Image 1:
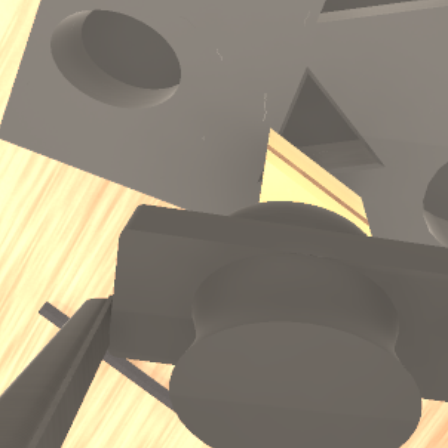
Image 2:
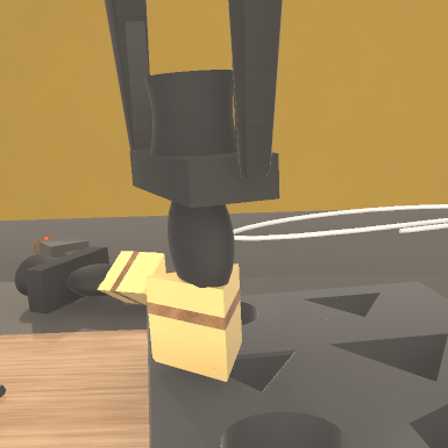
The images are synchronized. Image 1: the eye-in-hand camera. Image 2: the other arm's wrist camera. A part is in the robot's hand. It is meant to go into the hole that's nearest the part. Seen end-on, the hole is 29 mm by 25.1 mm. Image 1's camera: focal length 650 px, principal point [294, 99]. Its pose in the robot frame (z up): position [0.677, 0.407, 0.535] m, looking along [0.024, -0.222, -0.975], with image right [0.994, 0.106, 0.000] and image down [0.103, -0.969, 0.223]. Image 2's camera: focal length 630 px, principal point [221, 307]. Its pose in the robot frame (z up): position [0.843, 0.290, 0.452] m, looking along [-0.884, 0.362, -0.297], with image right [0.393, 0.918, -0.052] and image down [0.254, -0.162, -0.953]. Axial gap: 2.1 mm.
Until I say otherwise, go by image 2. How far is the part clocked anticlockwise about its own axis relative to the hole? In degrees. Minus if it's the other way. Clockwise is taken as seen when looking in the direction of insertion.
14
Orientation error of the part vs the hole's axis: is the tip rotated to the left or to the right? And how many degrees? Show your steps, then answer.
Tip at [207, 362]
50 mm back along its center line: [196, 189]
If it were straight, that would be at [196, 189]
The difference has a component of 0.0 px to the left
At about 3.73 px/mm, that's 0.0 / 3.73 = 0.0 mm
Its rear end leans asin(0.0 / 50) = 0° that way
Answer: 0 degrees
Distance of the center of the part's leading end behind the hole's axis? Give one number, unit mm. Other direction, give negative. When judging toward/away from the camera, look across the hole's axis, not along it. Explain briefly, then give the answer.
Image 2: tip at [207, 362], hole at [250, 365]
Image 1: tip at [295, 186], hole at [316, 139]
Let g be the gap along the axis, d the offset away from image 2's camera, and s the offset to the right in image 2
s ≈ -12.6 mm
In image 2 it looks 1.5 mm out along the axis: 0.92 g + 0.39 d + 0.01 s = 1.5
In image 1 it looks -6.7 mm across the axis (right is positive): -0.81 d + 0.58 s = -6.7
Solving: g = 2.1 mm, d = -0.8 mm
Answer: -0.8
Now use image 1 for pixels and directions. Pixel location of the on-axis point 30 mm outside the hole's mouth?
[321, 181]
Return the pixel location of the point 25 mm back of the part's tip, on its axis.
[295, 227]
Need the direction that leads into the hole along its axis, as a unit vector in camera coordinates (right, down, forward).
[0.00, -0.22, 0.97]
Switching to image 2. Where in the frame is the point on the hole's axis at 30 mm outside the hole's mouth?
[246, 266]
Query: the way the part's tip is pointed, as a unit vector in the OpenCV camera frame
[0.05, 0.95, 0.30]
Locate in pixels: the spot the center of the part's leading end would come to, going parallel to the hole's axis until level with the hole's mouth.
[208, 369]
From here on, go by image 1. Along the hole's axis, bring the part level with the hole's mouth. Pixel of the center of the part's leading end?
[295, 183]
